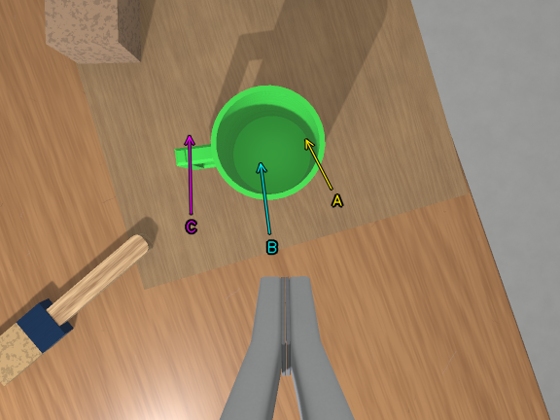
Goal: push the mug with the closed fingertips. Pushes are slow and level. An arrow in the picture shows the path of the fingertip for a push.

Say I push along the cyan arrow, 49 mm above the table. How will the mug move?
It slides along with almost no turn.
